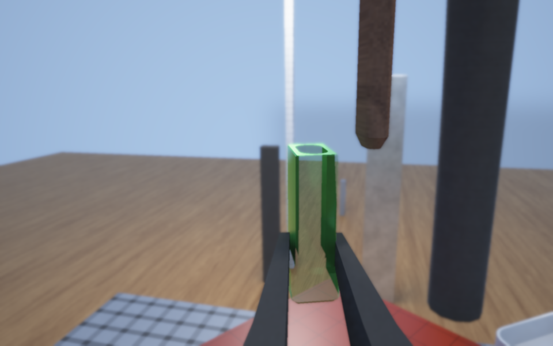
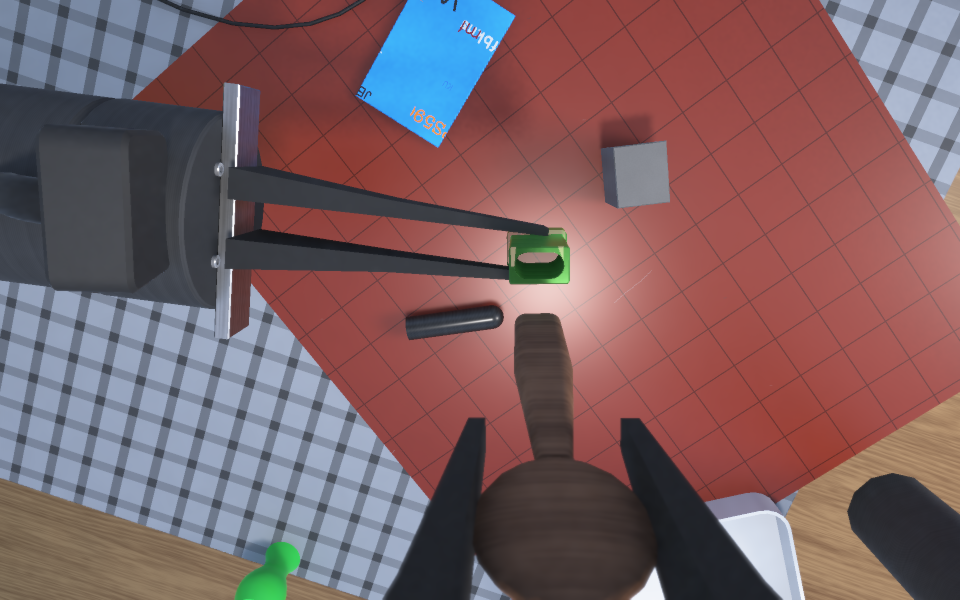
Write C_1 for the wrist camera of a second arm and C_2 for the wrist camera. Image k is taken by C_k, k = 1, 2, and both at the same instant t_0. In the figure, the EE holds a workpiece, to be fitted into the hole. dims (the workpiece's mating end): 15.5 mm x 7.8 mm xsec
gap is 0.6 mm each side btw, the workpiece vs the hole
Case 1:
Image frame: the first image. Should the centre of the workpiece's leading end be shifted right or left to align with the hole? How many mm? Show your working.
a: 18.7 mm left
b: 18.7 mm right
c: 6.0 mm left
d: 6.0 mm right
Leading end at (370, 147), hole at (310, 149)
Gap along the axis ≈ 0.2 mm
Pushed straight in, it lands at (370, 147)
Its miss has a component of 59.6 px right
Scale that way ≈ 3.18 px/mm
Offset = 59.6 / 3.18 = 18.7 mm
So: a
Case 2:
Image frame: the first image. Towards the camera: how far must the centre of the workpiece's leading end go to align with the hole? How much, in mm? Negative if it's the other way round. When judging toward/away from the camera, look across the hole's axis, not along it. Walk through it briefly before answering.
Leading end at (370, 147), hole at (310, 149)
Gap along the axis ≈ 0.2 mm
Pushed straight in, it lands at (370, 147)
Its miss has a component of 2.4 px farther from the camera
Scale that way ≈ 0.55 px/mm
Offset = 2.4 / 0.55 = 4.4 mm
So: 4.4
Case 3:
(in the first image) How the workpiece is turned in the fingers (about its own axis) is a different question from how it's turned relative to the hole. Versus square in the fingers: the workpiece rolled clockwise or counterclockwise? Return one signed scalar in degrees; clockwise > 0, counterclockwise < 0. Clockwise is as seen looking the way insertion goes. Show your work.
Across its leading end, its midline runs from (363, 147) to (377, 146)
Square in the fingers, that would run from (363, 147) to (377, 146)
So it's rolled about 0°
So: 0
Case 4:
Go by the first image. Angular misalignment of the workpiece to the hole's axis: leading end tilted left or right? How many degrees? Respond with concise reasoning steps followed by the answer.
Leading end at (370, 147)
30 mm back along its center line: (374, 48)
If it were straight, that would be at (375, 48)
The difference has a component of 0.4 px left
At about 3.41 px/mm, that's 0.4 / 3.41 = 0.1 mm
Its back end leans asin(0.1 / 30) = 0° that way
So: 0°
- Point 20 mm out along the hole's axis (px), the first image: (311, 84)
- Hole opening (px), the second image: (539, 265)
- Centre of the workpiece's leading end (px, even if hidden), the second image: (537, 321)
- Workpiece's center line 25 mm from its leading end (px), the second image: (539, 341)
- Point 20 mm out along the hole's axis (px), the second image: (540, 276)
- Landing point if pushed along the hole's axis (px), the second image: (537, 321)
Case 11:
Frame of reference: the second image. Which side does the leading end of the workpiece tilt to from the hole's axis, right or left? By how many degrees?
0°
